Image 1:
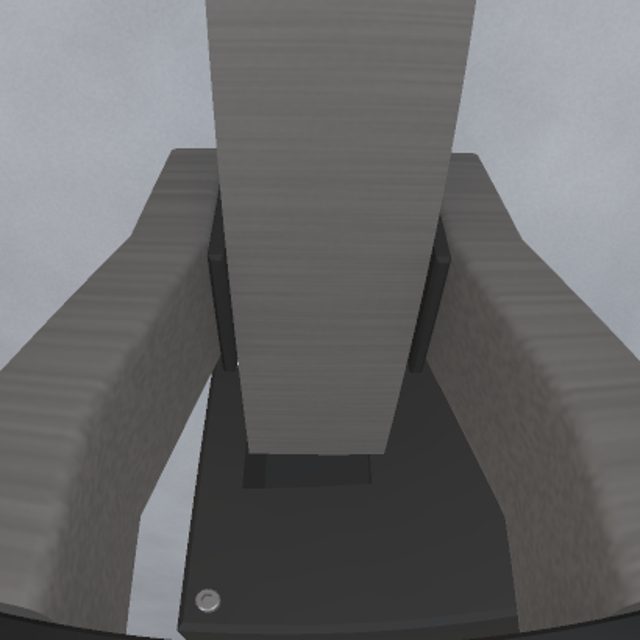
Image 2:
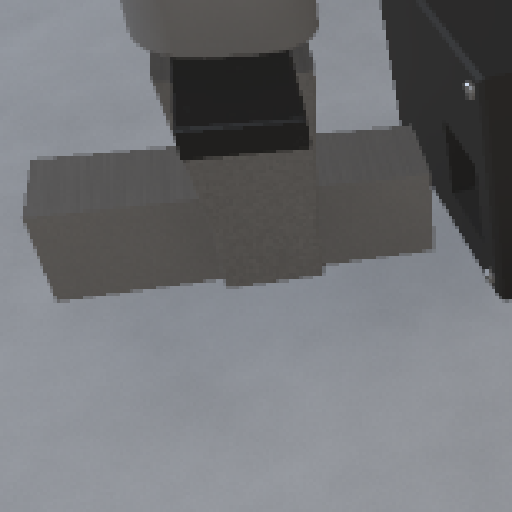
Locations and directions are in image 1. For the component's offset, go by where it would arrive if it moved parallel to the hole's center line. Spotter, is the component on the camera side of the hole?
No
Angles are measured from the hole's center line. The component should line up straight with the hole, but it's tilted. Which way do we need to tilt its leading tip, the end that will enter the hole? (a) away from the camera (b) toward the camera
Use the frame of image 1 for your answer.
b
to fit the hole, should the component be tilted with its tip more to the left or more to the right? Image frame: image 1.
right
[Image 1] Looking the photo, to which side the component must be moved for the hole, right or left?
Left
